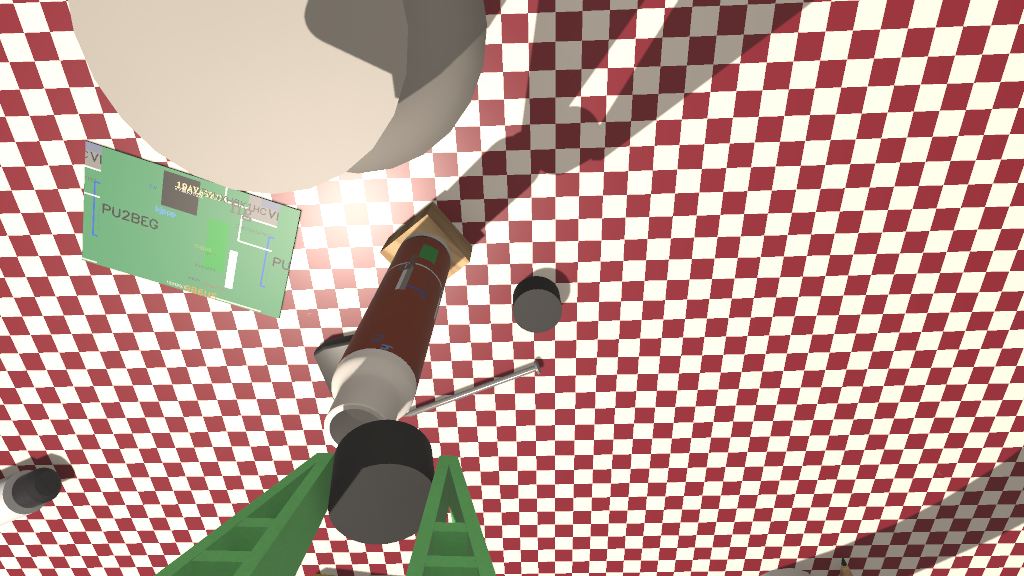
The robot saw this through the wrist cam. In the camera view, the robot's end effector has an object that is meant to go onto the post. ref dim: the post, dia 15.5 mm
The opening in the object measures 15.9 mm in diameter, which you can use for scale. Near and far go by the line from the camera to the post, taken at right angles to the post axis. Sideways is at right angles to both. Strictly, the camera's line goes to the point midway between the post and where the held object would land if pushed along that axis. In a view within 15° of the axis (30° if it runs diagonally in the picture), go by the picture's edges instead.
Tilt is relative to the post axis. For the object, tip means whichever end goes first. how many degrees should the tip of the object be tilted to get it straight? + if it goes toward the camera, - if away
+4.5°
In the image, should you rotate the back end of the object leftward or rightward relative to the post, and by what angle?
Leftward, 11.0°
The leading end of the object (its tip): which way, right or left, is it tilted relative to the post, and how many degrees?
Left, 11.0°
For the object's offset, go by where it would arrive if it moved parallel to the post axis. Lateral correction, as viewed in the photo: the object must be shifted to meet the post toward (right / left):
Left
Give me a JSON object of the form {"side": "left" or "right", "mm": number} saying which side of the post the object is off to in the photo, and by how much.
{"side": "right", "mm": 7.5}
